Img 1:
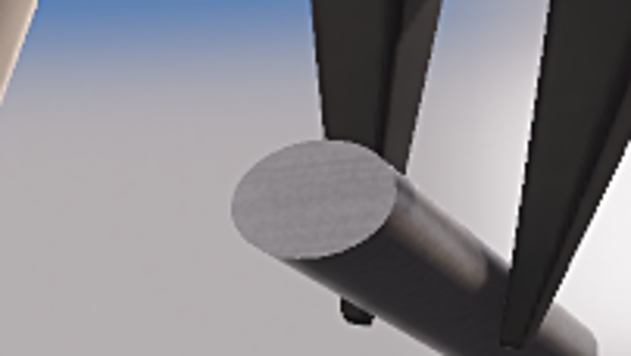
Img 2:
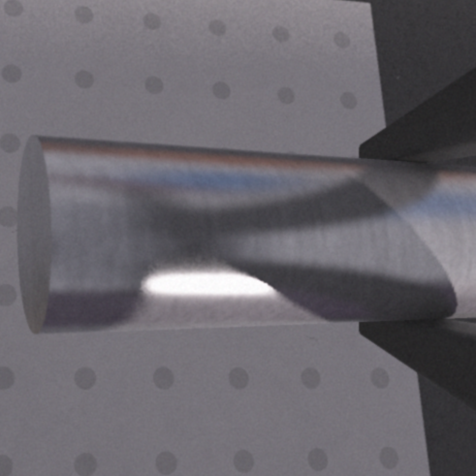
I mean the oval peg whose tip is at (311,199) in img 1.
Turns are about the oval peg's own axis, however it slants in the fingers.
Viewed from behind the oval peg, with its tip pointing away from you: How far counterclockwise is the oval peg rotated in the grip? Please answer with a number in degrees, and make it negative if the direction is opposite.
-12
